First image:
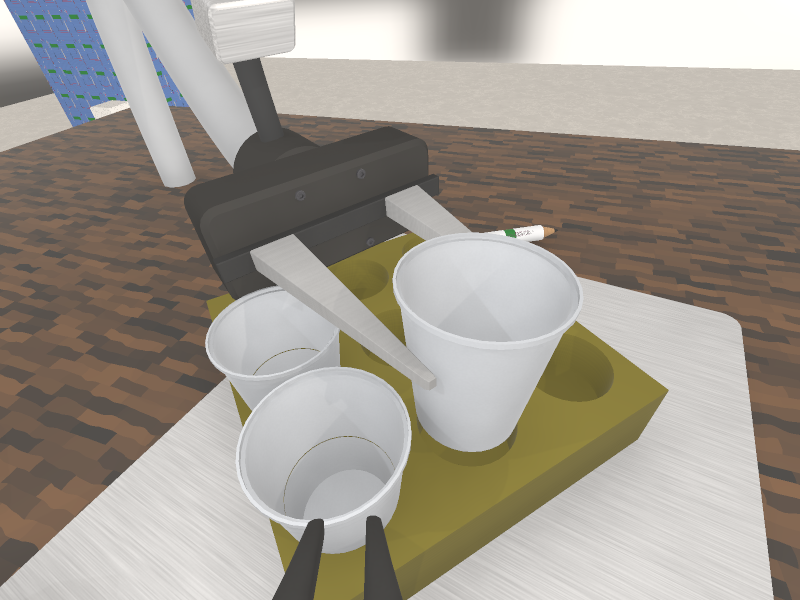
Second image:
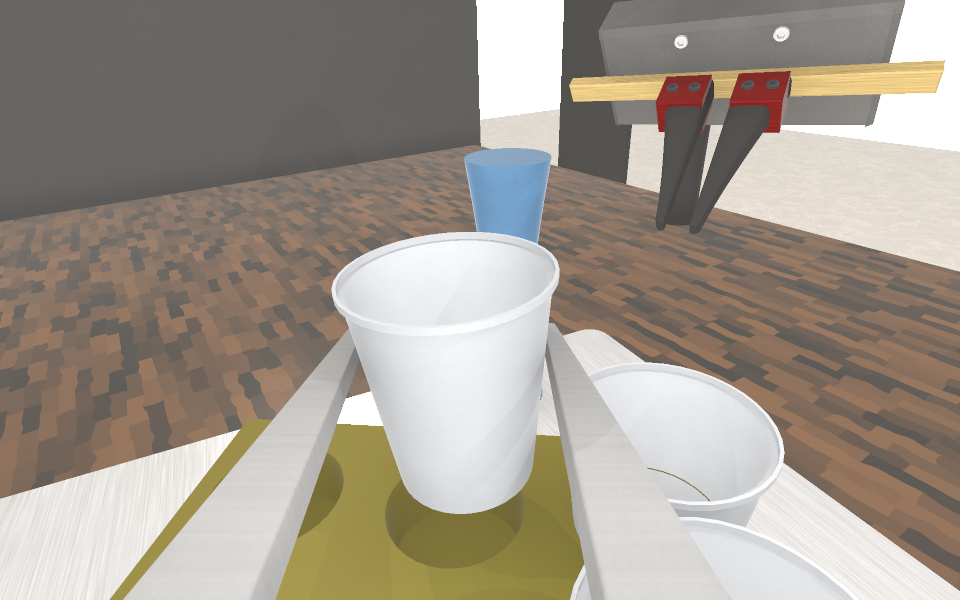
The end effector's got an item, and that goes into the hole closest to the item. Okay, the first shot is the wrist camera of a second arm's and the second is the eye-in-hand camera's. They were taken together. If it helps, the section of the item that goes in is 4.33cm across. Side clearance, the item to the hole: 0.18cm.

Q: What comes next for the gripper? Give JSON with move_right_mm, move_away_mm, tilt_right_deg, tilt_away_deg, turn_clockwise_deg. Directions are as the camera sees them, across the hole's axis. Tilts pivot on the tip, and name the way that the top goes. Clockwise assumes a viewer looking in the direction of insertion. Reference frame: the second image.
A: {"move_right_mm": -5.0, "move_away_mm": -2.5, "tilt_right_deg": 2, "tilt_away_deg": 0, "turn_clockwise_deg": 0}
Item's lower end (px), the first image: [465, 405]
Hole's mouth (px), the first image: [466, 418]
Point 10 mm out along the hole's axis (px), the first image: [467, 406]
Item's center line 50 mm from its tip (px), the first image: [478, 319]
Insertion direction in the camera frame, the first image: [0.04, 0.76, 0.65]
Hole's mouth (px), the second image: [454, 505]
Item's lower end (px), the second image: [466, 459]
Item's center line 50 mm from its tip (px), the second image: [452, 328]
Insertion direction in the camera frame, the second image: [0.03, 0.89, 0.46]
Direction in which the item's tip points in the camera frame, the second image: [0.07, 0.89, 0.46]
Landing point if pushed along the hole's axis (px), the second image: [469, 498]
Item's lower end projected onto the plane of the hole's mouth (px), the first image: [463, 428]
